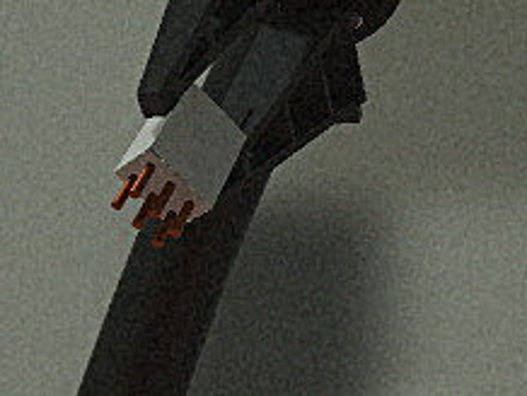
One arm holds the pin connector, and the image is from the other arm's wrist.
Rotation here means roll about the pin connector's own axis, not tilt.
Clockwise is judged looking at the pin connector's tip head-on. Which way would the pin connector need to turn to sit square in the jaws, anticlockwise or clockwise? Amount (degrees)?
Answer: 29° clockwise
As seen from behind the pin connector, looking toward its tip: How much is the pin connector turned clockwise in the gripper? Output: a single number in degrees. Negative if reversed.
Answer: 29
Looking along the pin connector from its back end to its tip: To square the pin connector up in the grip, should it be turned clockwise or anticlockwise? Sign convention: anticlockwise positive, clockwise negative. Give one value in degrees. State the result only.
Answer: 29
